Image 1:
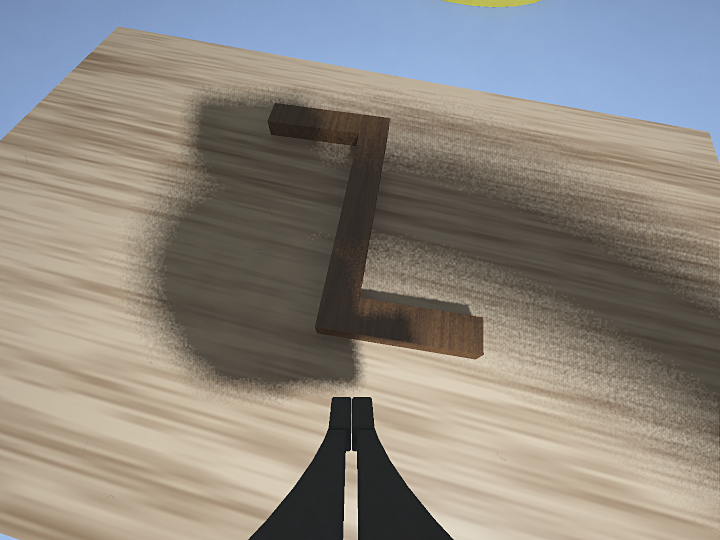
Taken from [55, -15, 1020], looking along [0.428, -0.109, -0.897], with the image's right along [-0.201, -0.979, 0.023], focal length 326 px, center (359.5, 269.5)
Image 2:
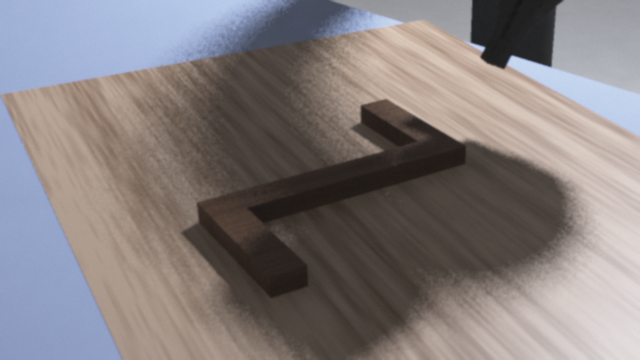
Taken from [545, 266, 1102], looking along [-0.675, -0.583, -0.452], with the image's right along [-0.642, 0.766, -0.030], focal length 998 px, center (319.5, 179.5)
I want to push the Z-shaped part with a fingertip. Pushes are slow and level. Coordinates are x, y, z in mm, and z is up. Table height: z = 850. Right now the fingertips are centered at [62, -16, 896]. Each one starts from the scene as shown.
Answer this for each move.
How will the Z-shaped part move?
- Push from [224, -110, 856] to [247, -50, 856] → It slides, and turns counterclockwise by about 15° (seen from above).
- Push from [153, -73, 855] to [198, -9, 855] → It slides along with almost no turn.
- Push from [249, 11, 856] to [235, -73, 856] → It slides, and turns clockwise by about 15° (seen from above).
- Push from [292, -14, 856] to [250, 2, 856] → It slides, and turns counterclockwise by about 10° (seen from above).
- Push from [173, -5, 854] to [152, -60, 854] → It slides, and turns counterclockwise by about 20° (seen from above).
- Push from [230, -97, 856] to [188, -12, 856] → It slides, and turns counterclockwise by about 30° (seen from above).
